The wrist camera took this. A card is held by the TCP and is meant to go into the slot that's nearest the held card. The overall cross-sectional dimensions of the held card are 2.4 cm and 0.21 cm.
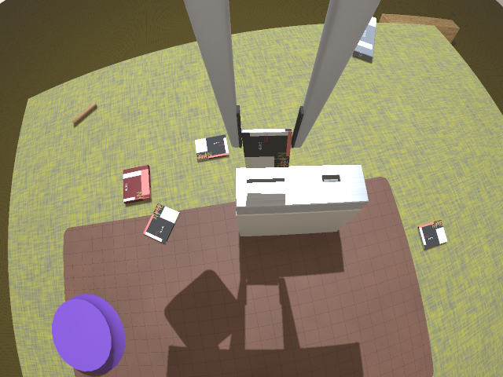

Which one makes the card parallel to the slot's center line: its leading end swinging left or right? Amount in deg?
Left, 3°
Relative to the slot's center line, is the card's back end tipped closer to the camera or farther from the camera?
Farther
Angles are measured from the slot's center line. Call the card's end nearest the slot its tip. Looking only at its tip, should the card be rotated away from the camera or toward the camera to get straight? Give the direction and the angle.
Away from the camera, 5°
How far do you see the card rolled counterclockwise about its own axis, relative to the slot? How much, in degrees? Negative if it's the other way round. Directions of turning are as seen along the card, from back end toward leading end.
-2
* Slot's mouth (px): (265, 180)
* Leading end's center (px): (267, 166)
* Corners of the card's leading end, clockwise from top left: (246, 165), (288, 164), (288, 167), (245, 168)
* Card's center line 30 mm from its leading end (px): (266, 133)
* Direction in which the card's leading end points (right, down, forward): [0.05, 0.46, 0.88]
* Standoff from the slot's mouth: 19.9 mm
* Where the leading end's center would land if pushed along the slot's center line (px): (265, 180)
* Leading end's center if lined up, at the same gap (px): (267, 166)
